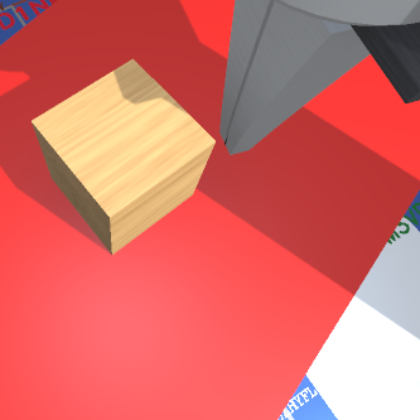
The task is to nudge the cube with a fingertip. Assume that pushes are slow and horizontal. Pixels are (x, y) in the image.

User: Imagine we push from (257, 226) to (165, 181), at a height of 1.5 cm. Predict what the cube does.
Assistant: It slides, and turns counterclockwise by about 20° (seen from above).

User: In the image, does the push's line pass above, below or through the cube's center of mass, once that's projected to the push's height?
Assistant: Above it
